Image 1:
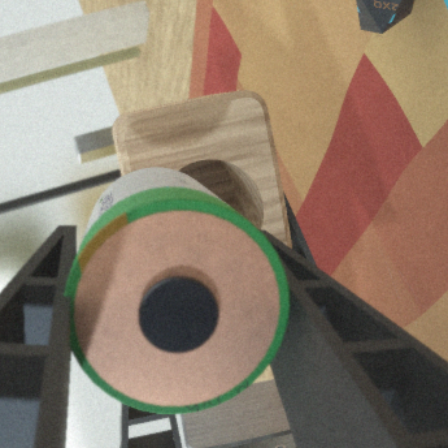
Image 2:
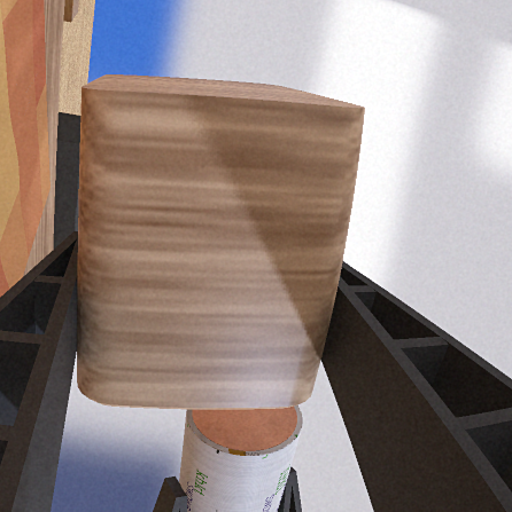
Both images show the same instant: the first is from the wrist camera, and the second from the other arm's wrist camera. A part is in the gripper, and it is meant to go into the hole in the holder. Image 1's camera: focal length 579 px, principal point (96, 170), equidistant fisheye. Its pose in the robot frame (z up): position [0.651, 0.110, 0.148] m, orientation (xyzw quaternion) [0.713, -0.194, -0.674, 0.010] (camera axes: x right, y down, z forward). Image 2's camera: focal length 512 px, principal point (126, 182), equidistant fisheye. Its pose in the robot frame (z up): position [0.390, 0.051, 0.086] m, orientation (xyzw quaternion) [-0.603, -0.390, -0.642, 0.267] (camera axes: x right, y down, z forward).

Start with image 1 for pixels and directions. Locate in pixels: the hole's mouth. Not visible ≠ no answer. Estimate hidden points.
(210, 215)

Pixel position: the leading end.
(155, 234)

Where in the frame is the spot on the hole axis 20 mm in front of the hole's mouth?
(224, 228)

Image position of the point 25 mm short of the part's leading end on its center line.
(162, 257)

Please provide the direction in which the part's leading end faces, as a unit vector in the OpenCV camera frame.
[0.05, -0.08, 1.00]

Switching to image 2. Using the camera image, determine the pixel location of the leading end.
(245, 413)

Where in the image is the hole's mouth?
(191, 332)

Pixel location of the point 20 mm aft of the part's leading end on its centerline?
(236, 461)

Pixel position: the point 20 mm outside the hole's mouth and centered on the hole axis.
(183, 397)

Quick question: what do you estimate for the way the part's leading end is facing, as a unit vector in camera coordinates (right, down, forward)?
[0.01, -0.96, -0.28]

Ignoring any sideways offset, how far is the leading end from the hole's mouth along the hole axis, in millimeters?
29.7 mm

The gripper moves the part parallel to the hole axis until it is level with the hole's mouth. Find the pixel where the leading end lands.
(262, 323)

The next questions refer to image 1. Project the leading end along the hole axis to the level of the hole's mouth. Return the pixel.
(145, 213)

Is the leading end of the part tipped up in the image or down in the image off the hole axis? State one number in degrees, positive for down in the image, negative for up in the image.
1

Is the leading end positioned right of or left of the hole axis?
left

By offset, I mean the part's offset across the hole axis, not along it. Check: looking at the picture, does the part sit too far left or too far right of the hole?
Too far left

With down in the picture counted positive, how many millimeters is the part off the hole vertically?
-0.8 mm

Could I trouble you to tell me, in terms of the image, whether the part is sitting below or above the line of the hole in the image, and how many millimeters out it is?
Above, 0.8 mm

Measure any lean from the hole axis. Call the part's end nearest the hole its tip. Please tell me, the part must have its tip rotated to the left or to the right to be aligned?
To the left.

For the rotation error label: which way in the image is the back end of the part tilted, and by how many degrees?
Left, 2°
